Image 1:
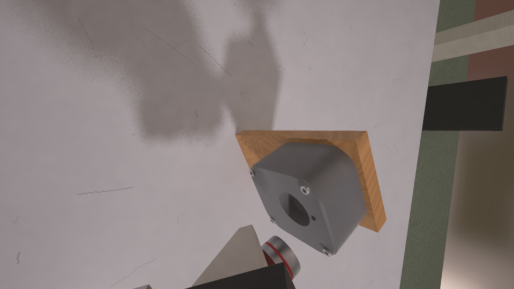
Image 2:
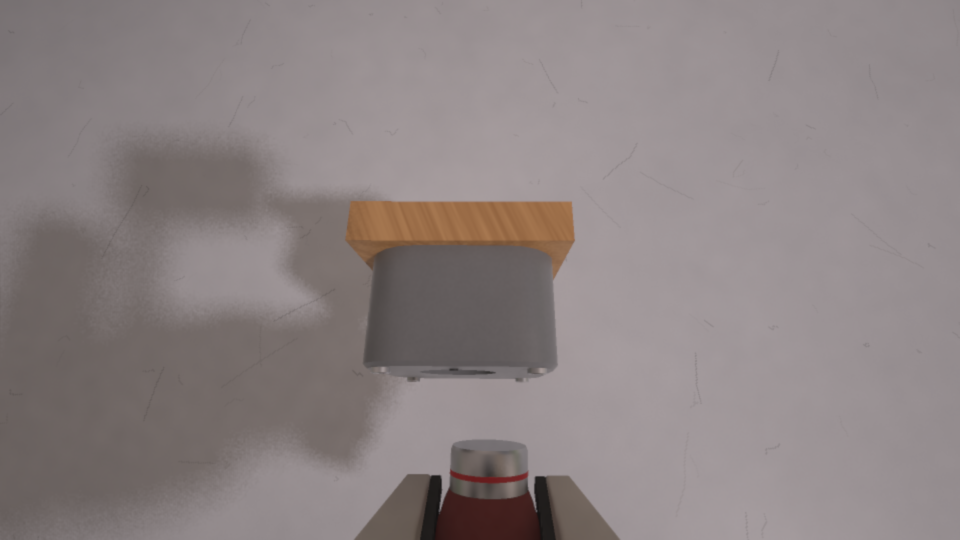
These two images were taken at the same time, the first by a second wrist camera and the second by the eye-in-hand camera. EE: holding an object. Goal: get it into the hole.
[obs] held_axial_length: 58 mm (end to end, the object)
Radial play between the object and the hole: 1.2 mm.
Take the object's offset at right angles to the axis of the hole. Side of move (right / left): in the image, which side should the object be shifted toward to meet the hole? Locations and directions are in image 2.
Left

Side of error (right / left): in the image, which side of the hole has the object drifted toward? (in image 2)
Right

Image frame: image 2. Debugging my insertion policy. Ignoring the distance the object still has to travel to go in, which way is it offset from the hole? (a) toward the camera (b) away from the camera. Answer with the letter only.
a

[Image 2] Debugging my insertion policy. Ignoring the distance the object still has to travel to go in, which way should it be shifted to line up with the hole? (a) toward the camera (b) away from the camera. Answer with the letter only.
b

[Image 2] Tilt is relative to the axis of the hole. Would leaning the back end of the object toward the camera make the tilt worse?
No
